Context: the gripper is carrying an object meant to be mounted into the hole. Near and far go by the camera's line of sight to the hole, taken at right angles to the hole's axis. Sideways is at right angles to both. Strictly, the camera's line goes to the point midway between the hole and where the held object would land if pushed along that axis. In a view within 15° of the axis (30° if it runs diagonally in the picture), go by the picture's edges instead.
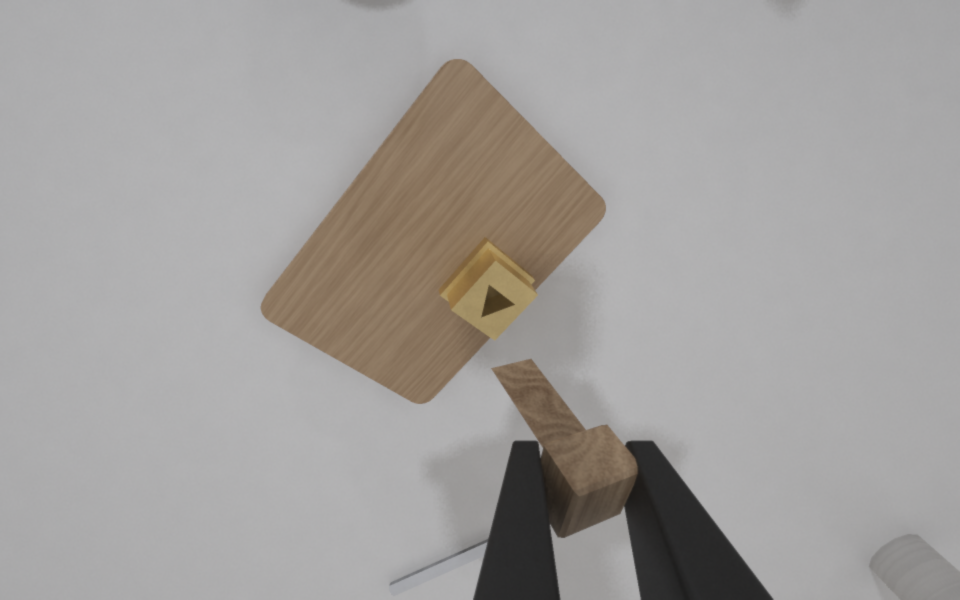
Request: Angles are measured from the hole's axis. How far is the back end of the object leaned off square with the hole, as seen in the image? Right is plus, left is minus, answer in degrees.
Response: 9°
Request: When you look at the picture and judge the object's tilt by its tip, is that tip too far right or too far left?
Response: The tip is too far left.
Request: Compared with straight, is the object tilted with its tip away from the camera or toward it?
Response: It's tilted with its tip toward the camera.
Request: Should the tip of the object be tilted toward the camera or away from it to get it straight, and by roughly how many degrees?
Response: Away from the camera, 14°
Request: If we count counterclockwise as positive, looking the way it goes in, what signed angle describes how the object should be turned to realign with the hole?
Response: -39°
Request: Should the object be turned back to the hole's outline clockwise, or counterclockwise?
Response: clockwise
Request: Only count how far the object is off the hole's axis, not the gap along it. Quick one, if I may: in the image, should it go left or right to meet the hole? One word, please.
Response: right
